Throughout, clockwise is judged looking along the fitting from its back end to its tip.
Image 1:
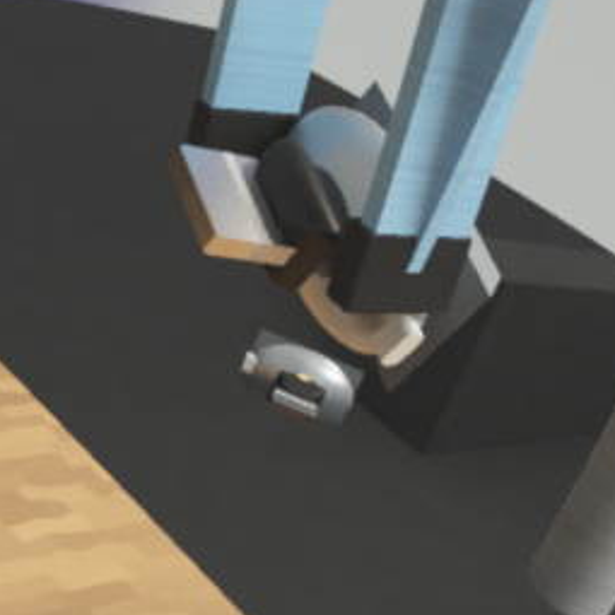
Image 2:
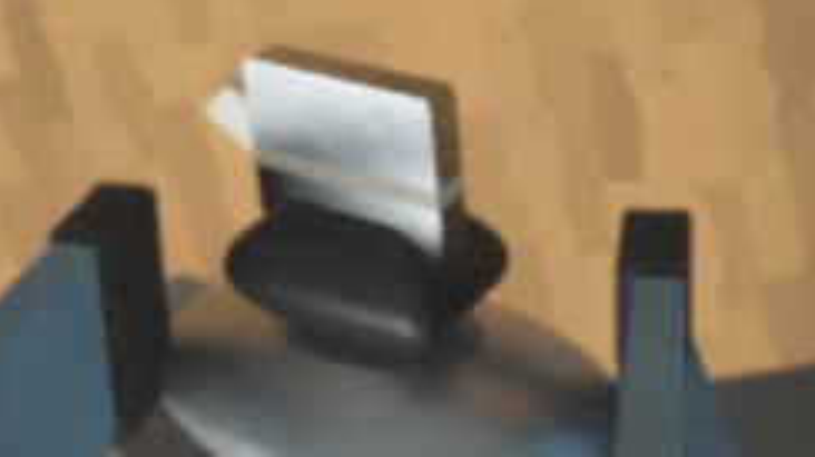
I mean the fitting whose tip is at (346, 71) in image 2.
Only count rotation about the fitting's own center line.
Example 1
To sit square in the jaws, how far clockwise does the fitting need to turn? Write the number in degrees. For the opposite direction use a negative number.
+24
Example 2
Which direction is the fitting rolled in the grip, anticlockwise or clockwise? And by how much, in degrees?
24° anticlockwise
